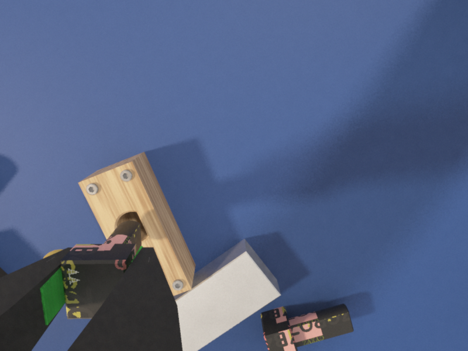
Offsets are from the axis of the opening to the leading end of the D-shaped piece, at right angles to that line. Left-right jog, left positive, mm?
1.5 mm
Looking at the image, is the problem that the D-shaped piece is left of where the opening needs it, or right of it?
It's right of it.
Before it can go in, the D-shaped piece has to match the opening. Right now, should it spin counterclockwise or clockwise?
counterclockwise
